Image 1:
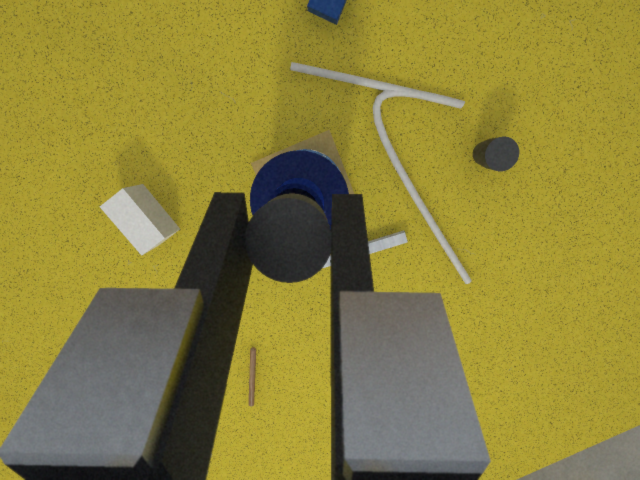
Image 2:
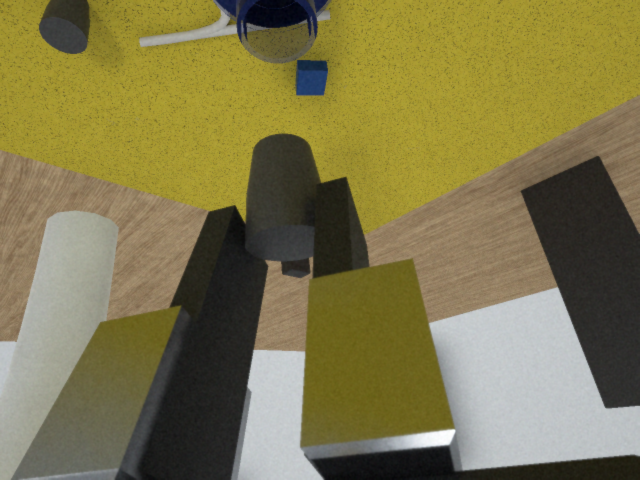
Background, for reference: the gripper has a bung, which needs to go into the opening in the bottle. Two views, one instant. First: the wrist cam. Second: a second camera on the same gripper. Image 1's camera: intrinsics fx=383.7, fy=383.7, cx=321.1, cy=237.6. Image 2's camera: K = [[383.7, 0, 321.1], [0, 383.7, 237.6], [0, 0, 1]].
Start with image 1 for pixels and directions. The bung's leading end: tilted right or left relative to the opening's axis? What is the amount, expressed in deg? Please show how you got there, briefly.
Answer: Leading end at [295, 220]
30 mm back along its center line: [288, 240]
If it were straight, that would be at [287, 240]
The difference has a component of 1.1 px right
At about 3.68 px/mm, that's 1.1 / 3.68 = 0.3 mm
Its rear end leans asin(0.3 / 30) = 1° that way, so its leading end points left
Answer: Left, 1°
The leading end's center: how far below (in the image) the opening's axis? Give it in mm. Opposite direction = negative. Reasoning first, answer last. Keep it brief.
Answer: Leading end at [295, 220], opening at [294, 212]
Gap along the axis ≈ 47.2 mm
Pushed straight in, it lands at [302, 201]
Its miss has a component of 11.8 px up in the image
Scale that way ≈ 2.11 px/mm
Offset = 11.8 / 2.11 = 5.6 mm
Answer: -5.6
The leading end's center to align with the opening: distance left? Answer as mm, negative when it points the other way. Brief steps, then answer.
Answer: Leading end at [295, 220], opening at [294, 212]
Gap along the axis ≈ 47.2 mm
Pushed straight in, it lands at [302, 201]
Its miss has a component of 8.4 px right
Scale that way ≈ 2.13 px/mm
Offset = 8.4 / 2.13 = 3.9 mm
Answer: 3.9
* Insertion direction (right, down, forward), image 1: [0.01, -0.23, 0.97]
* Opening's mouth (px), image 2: [277, 29]
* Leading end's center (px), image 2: [282, 153]
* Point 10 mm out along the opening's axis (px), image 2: [279, 49]
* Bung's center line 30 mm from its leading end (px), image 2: [288, 242]
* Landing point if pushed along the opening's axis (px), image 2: [273, 46]
